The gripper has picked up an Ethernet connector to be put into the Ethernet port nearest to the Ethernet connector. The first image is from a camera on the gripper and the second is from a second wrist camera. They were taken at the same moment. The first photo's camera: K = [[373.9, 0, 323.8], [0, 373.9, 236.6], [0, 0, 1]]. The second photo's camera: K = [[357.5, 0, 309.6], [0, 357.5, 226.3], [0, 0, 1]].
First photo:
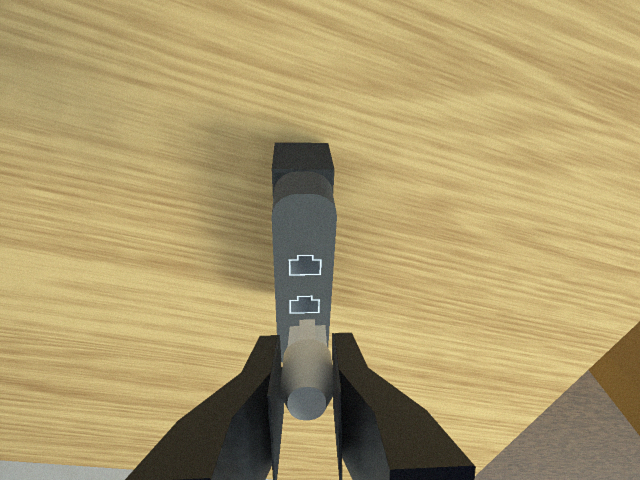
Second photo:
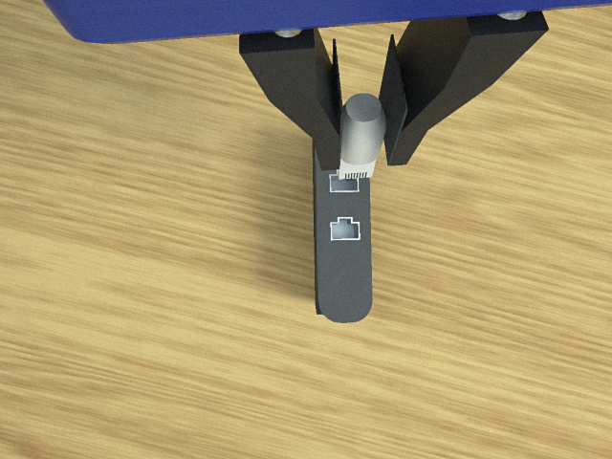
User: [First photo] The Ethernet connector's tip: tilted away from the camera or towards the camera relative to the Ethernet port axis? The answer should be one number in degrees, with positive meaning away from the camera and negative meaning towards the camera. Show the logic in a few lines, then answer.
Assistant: If it were straight, the Ethernet connector would be seen about 48° from end-on
It's seen about 29° from end-on
Its tail end leans 48 - 29 = 19° towards the camera, so its tip points away from the camera
Answer: 19

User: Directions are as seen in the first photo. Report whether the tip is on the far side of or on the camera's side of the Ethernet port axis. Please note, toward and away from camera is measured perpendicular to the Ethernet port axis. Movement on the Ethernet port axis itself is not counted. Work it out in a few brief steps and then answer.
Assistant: Tip at (307, 334), Ethernet port at (305, 267)
Gap along the axis ≈ 34.8 mm
Pushed straight in, it lands at (304, 268)
Its miss has a component of 1.3 px away from the camera
Scale that way ≈ 1.93 px/mm
Offset = 1.3 / 1.93 = 0.7 mm
Answer: Far side
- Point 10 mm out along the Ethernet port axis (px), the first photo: (305, 283)
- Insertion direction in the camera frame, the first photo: [-0.07, -0.55, 0.83]
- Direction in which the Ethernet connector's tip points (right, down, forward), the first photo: [-0.03, -0.25, 0.97]
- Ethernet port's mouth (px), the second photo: (344, 183)
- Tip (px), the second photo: (354, 170)
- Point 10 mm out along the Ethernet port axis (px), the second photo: (346, 179)
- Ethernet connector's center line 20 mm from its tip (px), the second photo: (359, 137)
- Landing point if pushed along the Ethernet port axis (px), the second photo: (344, 184)
